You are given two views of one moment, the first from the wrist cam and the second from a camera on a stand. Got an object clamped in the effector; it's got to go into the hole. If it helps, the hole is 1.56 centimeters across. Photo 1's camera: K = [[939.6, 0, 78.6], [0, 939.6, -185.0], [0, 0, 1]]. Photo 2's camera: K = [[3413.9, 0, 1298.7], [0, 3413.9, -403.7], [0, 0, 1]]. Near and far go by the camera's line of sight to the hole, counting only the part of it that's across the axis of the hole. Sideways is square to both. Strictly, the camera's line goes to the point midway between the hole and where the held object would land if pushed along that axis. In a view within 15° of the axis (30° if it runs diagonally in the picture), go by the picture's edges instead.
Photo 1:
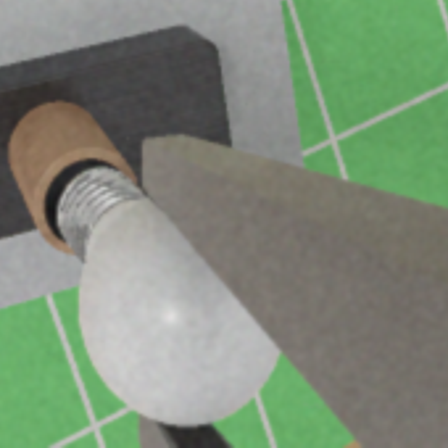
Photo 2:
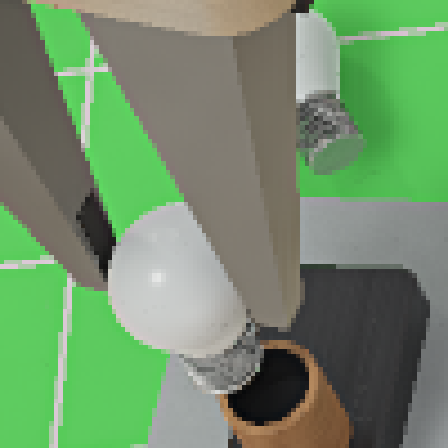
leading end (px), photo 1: (96, 208)
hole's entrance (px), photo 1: (87, 202)
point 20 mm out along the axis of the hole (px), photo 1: (119, 258)
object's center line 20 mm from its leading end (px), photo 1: (147, 266)
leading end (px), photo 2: (225, 363)
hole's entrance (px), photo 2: (268, 386)
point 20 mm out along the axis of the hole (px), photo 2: (239, 341)
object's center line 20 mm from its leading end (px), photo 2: (199, 306)
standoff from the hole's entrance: 1.20 cm
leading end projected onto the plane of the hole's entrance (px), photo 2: (243, 389)
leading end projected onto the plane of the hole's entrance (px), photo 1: (78, 178)
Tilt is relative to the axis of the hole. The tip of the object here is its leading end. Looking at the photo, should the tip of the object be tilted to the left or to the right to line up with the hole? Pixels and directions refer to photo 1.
To the right.
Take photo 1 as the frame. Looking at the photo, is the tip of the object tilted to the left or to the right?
To the left.
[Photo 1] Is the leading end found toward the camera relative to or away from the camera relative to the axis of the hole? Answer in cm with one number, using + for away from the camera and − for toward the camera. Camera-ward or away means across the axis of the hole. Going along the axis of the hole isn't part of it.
-0.47
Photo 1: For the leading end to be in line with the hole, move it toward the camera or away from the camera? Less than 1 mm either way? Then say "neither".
away
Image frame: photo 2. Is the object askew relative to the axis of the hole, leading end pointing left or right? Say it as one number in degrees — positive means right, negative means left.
-1.0
